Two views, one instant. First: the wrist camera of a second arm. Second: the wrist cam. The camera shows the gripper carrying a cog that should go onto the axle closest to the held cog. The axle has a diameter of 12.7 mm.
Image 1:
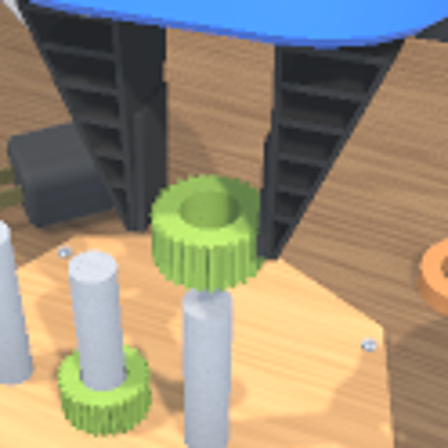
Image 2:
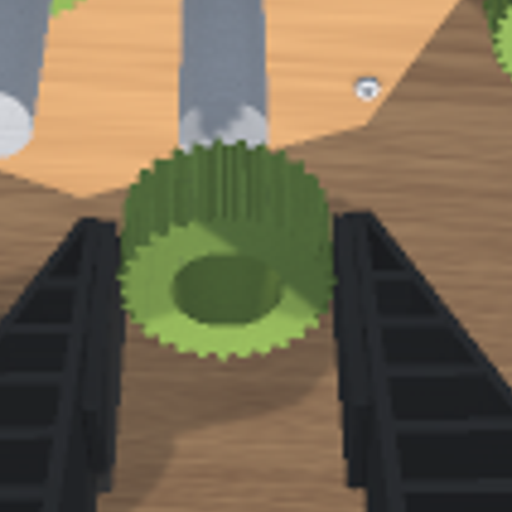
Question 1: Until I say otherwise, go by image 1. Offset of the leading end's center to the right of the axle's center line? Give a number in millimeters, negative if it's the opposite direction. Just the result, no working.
0

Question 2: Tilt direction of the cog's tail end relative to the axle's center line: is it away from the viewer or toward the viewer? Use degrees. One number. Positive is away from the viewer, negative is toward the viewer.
0
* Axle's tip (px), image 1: [207, 302]
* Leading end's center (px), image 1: [209, 254]
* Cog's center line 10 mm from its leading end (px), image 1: [209, 221]
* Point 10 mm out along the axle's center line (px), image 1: [207, 271]
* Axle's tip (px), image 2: [223, 134]
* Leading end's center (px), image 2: [226, 214]
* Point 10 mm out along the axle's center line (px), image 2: [223, 184]
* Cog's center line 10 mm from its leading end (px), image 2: [226, 271]
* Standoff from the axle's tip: 16 mm
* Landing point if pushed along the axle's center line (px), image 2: [225, 134]
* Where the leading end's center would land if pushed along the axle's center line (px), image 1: [209, 302]
